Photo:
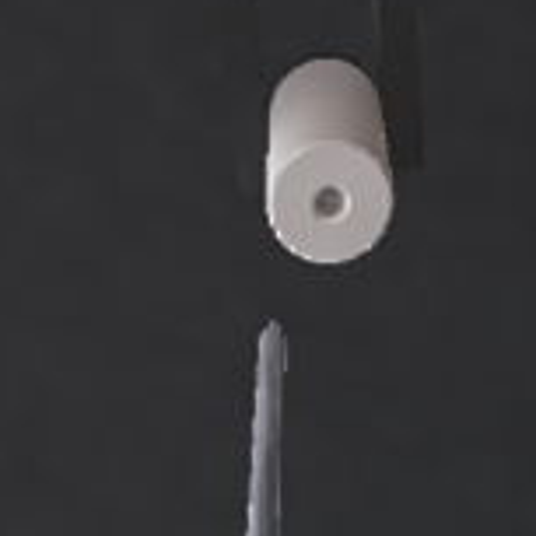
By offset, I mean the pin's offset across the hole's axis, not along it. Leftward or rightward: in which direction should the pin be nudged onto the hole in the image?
Rightward
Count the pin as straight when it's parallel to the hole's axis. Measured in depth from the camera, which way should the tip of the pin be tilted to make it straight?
Away from the camera
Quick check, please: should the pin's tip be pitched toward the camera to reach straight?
No
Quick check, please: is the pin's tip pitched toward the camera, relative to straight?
Yes
